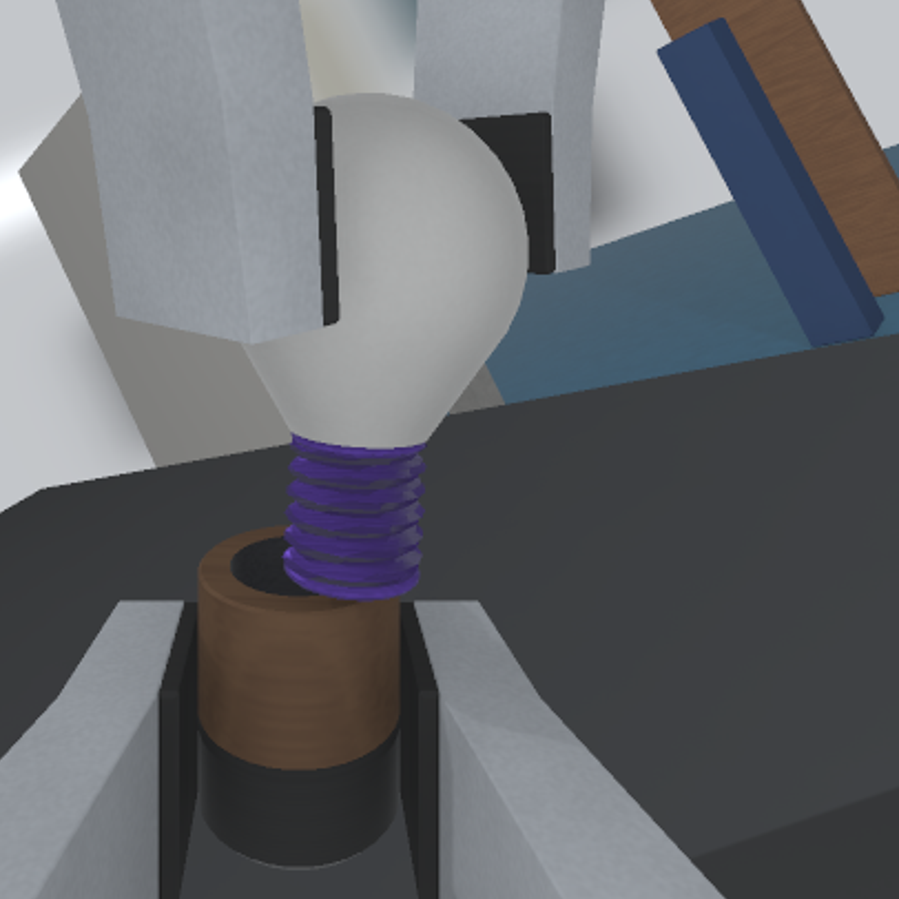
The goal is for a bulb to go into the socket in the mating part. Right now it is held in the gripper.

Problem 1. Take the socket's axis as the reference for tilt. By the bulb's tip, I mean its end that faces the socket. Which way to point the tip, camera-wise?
Away from the camera.

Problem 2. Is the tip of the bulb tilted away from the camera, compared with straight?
No

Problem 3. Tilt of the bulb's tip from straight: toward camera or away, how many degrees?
Toward, 3°

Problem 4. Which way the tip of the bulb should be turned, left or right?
It should be turned to the right.

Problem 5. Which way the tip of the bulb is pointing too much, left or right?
It points too much to the left.

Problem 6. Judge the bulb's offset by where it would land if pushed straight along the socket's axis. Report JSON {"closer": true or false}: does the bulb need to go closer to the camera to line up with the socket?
{"closer": false}

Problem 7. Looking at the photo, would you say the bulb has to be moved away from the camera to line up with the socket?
Yes

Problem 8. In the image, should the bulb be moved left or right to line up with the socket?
Left

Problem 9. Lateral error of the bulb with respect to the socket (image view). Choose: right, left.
Right
